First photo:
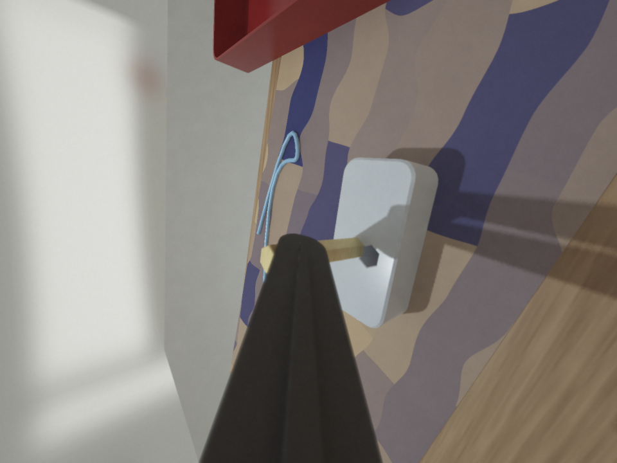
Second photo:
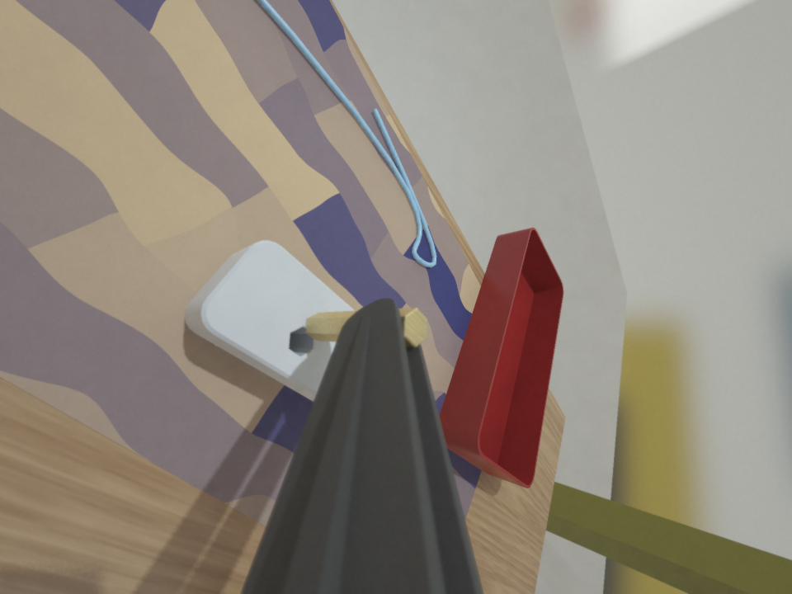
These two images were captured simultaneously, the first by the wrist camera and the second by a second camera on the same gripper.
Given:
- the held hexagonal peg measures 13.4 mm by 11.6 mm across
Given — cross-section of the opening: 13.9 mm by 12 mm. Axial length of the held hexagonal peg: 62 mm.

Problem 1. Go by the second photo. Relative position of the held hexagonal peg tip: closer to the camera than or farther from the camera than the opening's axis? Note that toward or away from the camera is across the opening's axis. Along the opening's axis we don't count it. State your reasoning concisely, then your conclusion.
The second photo: tip at [316, 326], opening at [302, 341]
The first photo: tip at [355, 247], opening at [368, 256]
Let g be the gap along the axis, d the offset away from the second photo's camera, and s the offset downward in the second photo
s ≈ -7.2 mm
In the second photo it looks 5.8 mm out along the axis: 0.47 g + 0.88 d + 0.05 s = 5.8
In the first photo it looks 6.1 mm out along the axis: 0.59 g + 0.02 d - 0.81 s = 6.1
Solving: g = 0.2 mm, d = 6.9 mm
Final answer: Farther
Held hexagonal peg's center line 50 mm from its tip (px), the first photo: [289, 256]
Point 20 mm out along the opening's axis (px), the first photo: [346, 261]
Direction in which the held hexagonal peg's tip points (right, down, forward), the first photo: [0.75, -0.04, 0.66]
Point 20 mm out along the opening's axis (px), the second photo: [326, 343]
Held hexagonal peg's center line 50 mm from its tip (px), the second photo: [391, 327]
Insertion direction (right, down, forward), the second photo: [-0.71, 0.07, 0.71]
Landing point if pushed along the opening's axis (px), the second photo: [316, 326]
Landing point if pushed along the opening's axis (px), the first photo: [356, 247]
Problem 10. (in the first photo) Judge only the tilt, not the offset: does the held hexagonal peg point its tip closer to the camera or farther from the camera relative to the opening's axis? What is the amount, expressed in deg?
0°
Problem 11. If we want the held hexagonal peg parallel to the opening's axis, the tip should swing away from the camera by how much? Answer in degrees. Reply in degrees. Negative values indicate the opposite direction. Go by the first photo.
0
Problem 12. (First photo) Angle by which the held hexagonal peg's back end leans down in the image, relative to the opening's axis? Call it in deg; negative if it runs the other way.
-1
